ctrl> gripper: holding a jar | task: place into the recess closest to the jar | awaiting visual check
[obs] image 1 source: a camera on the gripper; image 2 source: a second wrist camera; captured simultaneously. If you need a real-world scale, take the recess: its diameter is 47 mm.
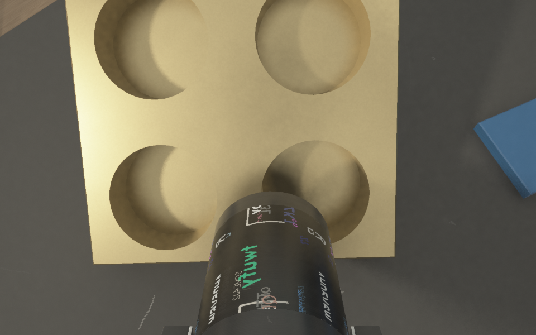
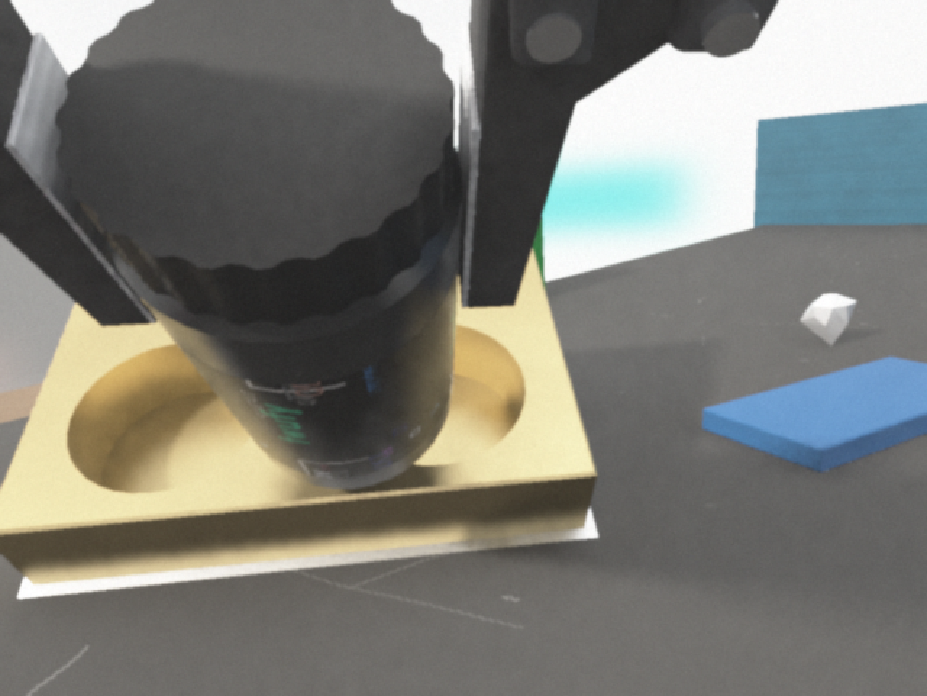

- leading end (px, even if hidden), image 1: (271, 237)
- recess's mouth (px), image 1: (315, 194)
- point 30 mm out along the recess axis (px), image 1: (322, 213)
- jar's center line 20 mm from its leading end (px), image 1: (271, 271)
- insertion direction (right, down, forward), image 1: [0.01, -0.17, 0.99]
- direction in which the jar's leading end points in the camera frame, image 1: [0.00, -0.47, 0.88]
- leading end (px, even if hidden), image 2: (350, 389)
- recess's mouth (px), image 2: (433, 387)
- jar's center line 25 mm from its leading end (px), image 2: (335, 340)
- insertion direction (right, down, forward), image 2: [0.00, 0.69, 0.73]
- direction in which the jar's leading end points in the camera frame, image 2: [-0.03, 0.42, 0.91]
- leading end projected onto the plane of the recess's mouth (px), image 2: (359, 435)
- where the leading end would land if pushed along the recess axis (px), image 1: (272, 224)

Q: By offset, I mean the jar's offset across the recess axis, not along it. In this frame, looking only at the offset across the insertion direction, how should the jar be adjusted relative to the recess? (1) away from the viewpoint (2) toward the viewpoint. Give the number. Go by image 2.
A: 1

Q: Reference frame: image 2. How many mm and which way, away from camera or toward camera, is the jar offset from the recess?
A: 12.1 mm toward the camera.

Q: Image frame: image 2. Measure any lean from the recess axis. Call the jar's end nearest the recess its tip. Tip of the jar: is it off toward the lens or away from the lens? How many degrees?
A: Away from the lens, 18°

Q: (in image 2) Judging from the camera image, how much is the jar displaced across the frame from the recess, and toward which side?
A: 19.5 mm toward the left
